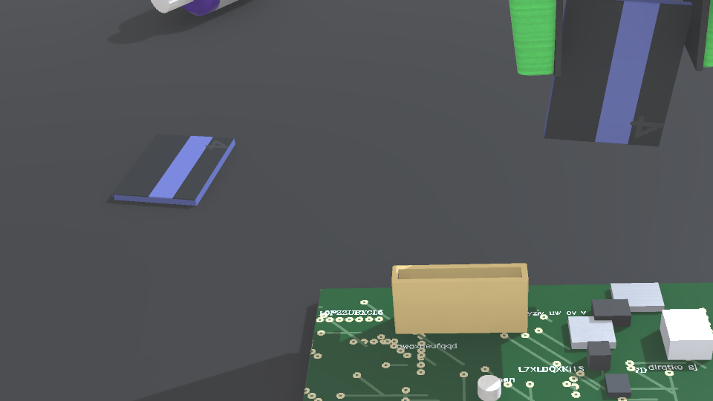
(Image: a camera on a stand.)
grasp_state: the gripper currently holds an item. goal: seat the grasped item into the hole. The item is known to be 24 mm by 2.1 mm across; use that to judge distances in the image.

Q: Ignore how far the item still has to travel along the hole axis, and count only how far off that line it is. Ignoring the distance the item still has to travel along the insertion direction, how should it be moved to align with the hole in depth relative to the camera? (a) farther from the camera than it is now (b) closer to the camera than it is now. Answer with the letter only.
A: b

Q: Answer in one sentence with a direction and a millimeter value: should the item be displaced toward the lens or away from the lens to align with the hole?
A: It should be displaced 24.9 mm toward the lens.

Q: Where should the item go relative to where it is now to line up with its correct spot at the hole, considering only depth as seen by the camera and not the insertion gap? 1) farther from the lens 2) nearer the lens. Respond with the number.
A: 2

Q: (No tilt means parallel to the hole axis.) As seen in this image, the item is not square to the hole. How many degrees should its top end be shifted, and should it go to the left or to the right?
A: 7.0 degrees, to the left

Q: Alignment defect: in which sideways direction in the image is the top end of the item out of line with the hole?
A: Right

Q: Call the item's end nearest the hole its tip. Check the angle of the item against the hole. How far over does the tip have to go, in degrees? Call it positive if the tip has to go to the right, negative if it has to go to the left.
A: +7.0°

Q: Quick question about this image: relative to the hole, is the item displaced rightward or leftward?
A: It's displaced rightward.
